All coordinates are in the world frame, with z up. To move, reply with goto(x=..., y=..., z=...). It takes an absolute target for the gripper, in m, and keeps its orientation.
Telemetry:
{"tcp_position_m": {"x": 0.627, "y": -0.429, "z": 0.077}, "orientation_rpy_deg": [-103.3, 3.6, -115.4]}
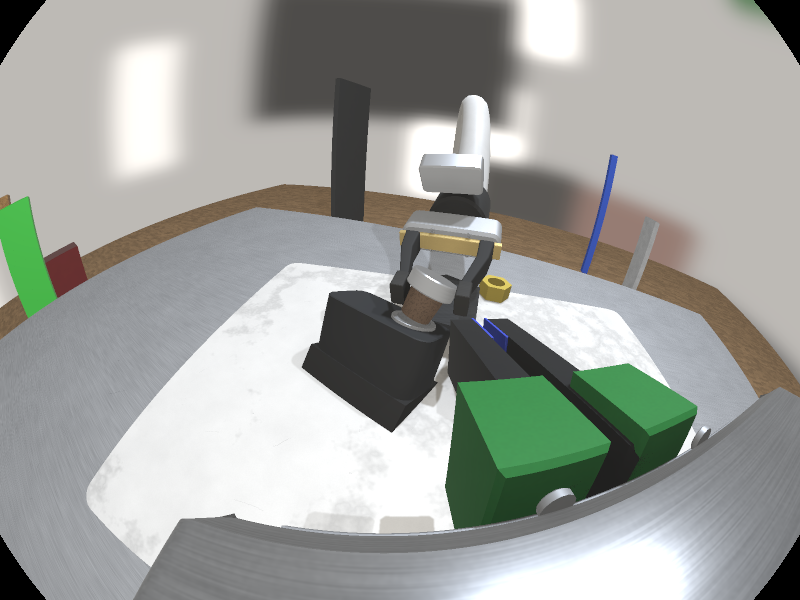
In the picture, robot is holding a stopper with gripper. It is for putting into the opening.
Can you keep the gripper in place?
goto(x=0.627, y=-0.429, z=0.077)
